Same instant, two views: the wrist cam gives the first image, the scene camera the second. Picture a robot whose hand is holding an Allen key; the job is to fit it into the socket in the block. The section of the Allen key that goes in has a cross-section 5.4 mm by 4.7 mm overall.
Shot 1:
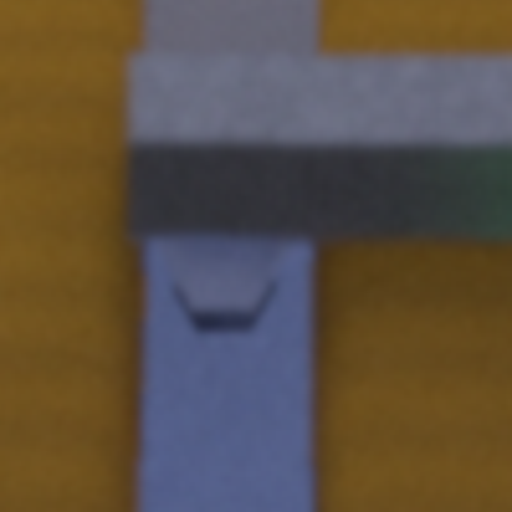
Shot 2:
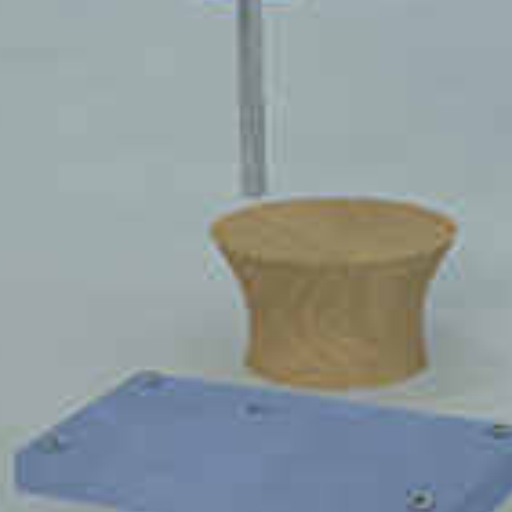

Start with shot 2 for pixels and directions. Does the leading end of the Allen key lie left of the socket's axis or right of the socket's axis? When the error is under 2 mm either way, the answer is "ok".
ok
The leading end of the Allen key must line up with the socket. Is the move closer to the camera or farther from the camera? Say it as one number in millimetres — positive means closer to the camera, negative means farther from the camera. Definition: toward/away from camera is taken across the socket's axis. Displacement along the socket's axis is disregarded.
-0.1
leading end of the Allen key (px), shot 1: (223, 252)
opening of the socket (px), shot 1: (224, 285)
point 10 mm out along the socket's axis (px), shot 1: (224, 278)
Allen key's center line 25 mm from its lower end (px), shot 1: (226, 224)
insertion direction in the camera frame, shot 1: [-0.02, 0.25, 0.97]
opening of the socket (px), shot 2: (259, 408)
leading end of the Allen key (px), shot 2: (253, 195)
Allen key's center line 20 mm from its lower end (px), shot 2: (251, 94)
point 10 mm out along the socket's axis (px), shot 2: (258, 360)
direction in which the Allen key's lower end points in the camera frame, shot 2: [0.05, 0.98, 0.19]
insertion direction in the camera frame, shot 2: [0.05, 0.98, 0.19]
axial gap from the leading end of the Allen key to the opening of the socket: 43.6 mm
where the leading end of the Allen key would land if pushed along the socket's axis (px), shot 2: (259, 409)
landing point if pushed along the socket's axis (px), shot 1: (224, 286)
